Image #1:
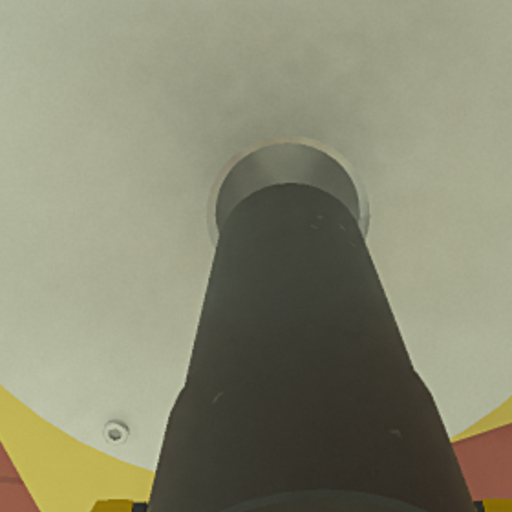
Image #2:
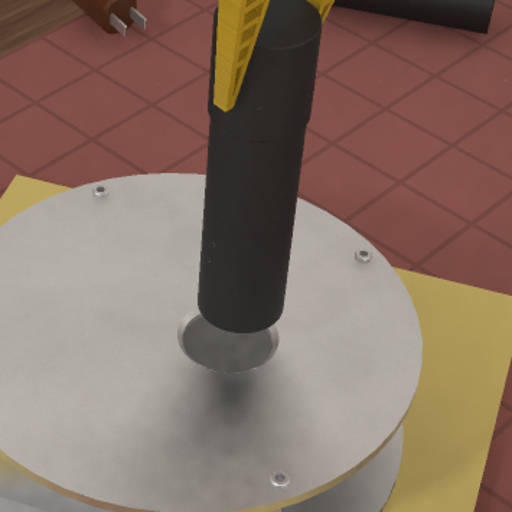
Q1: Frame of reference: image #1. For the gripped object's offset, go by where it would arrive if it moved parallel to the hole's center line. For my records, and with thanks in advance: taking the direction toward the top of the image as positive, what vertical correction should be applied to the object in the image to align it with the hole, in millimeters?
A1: +4.0 mm

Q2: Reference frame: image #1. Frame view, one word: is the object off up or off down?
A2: down
